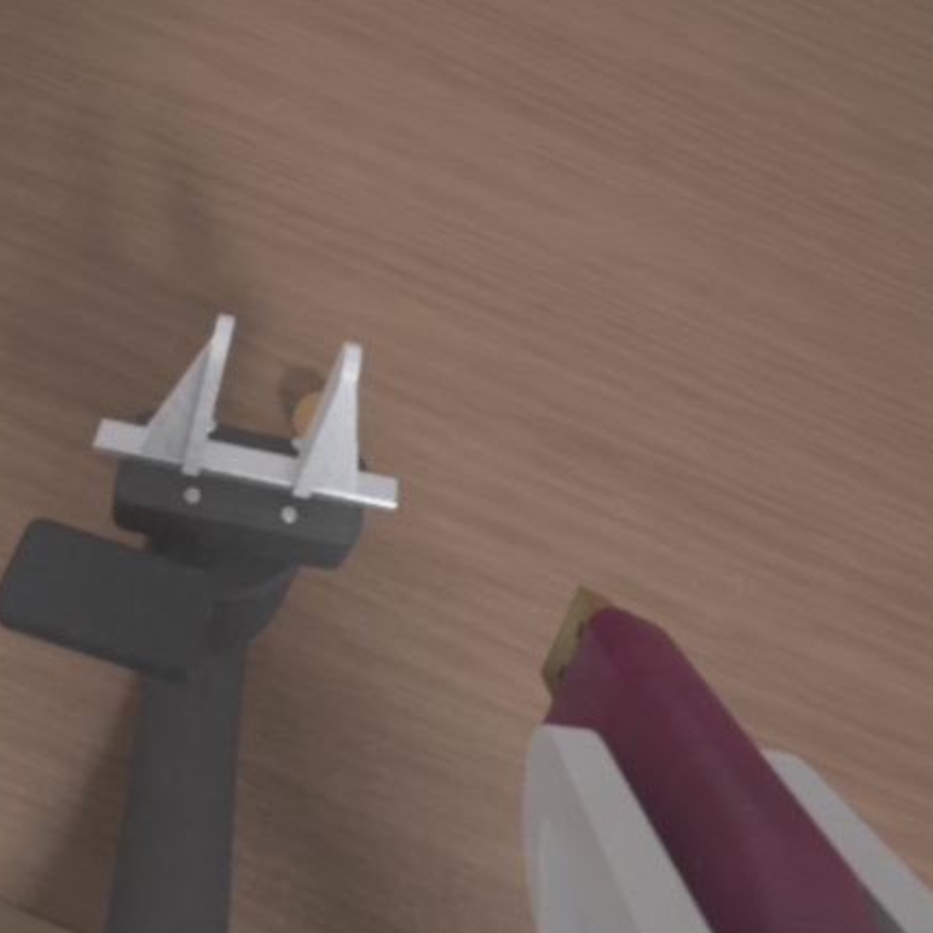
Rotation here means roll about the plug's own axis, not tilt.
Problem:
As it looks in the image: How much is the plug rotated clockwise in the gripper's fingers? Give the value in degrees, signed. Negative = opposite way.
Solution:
+18
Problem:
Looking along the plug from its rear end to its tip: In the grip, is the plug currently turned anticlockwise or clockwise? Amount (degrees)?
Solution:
Clockwise, 18°
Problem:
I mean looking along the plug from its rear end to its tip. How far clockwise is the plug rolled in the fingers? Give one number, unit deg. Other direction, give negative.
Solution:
+18
